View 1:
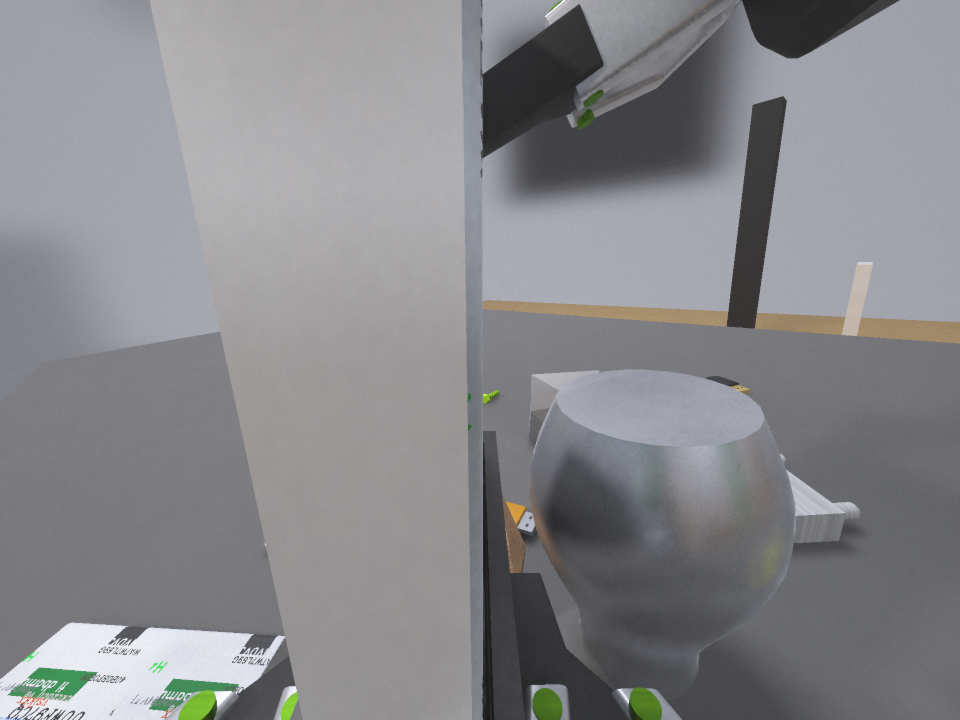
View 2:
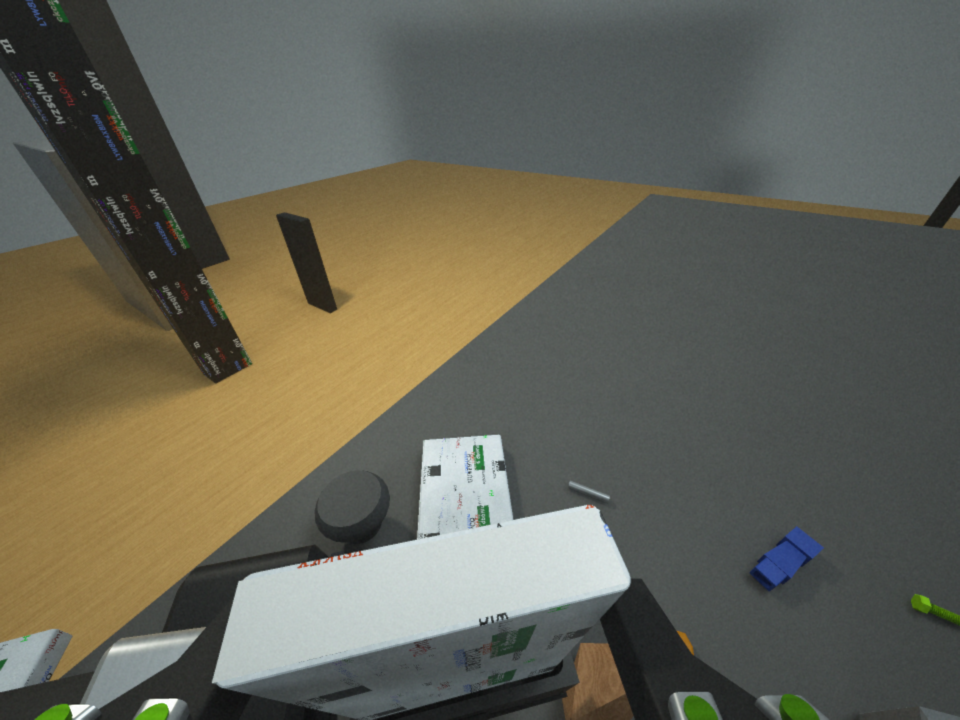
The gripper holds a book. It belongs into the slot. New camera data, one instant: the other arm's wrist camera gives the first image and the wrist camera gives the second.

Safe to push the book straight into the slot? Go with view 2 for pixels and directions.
Yes. It's lined up and straight, so slide it straight in.
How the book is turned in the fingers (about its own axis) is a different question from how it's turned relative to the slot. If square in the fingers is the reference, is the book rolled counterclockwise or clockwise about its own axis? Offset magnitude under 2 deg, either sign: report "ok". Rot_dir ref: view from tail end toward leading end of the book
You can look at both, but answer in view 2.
counterclockwise
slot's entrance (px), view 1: x=435, y=532
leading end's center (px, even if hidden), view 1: x=437, y=531
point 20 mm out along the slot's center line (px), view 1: x=431, y=442
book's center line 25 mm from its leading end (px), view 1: x=432, y=412
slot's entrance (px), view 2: x=462, y=663
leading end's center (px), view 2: x=459, y=666
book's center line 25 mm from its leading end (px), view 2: x=455, y=654
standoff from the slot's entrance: 1.6 mm
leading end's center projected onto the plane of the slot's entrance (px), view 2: x=459, y=666
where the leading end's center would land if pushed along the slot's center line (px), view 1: x=438, y=538
